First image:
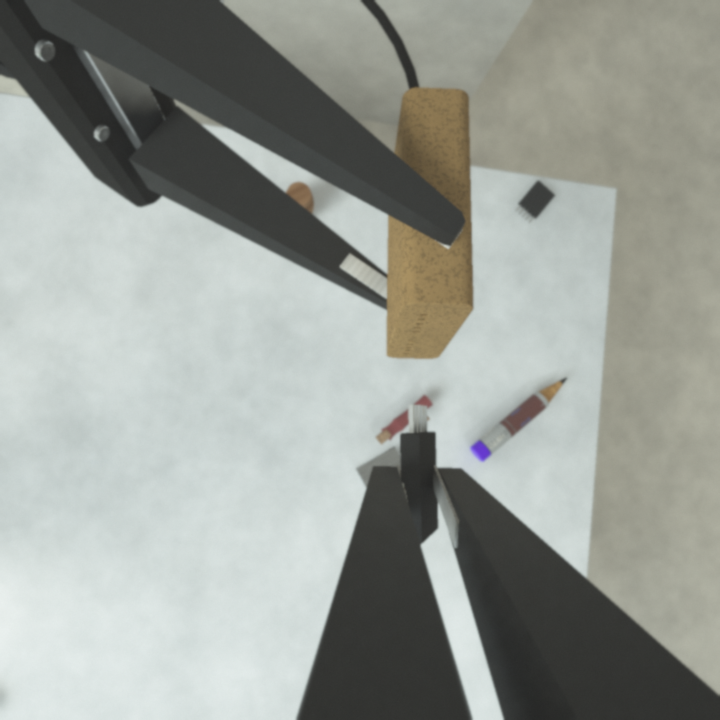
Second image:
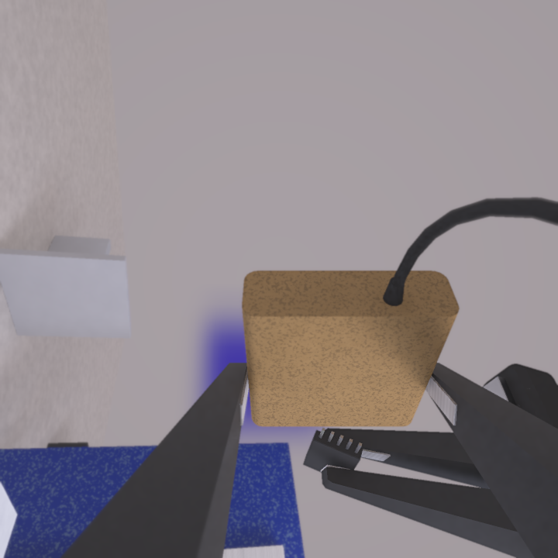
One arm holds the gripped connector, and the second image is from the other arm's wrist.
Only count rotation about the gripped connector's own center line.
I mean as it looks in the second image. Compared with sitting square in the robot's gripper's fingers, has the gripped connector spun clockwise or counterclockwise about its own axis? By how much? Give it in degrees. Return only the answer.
clockwise, 21°
